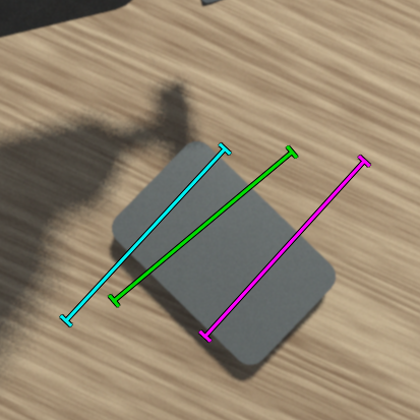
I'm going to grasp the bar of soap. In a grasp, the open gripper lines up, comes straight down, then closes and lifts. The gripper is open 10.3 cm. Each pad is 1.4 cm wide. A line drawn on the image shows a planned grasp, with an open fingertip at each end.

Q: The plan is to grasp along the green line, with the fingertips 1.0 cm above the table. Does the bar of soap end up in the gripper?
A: Yes
